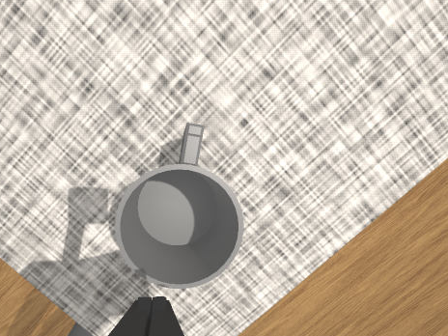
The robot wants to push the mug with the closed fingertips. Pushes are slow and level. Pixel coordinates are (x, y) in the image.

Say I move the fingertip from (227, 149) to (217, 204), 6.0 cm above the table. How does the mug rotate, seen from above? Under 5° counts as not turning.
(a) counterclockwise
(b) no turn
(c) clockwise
c

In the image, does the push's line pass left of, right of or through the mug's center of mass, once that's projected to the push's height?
Right of it
